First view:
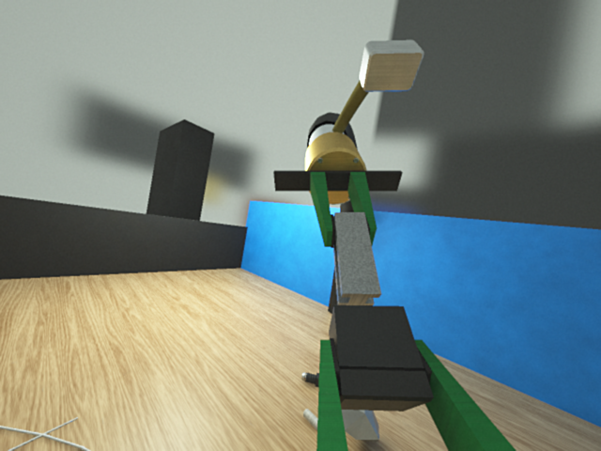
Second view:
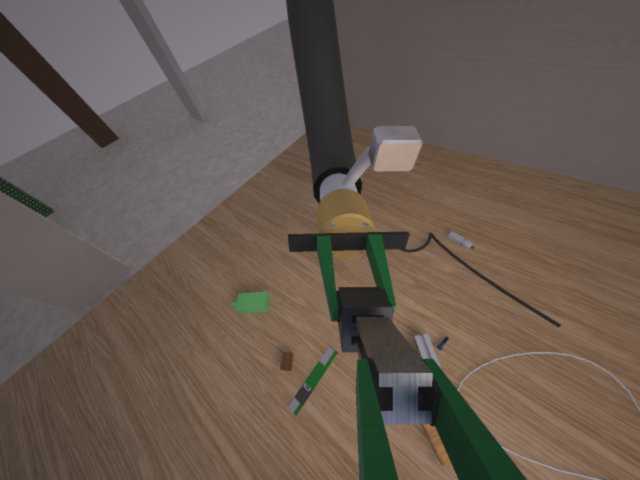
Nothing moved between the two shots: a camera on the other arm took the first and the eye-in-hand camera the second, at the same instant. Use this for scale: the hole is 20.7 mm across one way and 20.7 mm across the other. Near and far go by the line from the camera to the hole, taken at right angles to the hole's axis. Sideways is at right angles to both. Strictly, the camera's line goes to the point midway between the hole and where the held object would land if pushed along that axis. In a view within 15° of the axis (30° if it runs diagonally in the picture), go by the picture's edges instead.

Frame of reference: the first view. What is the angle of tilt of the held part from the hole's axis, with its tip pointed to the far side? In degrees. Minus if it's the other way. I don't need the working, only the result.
+8
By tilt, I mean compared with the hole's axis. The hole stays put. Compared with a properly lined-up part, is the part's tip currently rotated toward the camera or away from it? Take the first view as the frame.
The tip is rotated 8° away from the camera.
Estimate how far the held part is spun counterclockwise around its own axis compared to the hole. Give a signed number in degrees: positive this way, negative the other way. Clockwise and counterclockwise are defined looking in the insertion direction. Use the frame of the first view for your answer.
0
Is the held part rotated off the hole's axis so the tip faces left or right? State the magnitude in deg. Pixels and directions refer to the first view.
2 degrees left
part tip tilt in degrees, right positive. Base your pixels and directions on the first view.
-2
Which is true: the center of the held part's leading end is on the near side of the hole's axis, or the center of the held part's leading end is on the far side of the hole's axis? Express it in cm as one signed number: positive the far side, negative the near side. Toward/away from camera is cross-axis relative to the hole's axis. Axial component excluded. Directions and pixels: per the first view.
-0.39
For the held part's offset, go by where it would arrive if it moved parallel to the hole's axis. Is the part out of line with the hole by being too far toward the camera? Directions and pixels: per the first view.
Yes
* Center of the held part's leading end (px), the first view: (358, 300)
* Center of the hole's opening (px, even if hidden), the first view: (362, 319)
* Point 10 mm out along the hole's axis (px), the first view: (359, 302)
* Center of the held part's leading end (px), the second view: (372, 332)
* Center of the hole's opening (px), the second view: (367, 330)
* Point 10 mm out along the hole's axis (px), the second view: (370, 339)
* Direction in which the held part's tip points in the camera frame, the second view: [0.00, -0.05, 1.00]
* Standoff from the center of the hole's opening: 0.90 cm
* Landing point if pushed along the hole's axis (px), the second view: (369, 325)
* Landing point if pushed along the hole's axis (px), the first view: (360, 316)
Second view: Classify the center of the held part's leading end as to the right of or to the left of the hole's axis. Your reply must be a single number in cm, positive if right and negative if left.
+0.25
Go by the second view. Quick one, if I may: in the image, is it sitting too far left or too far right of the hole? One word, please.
right
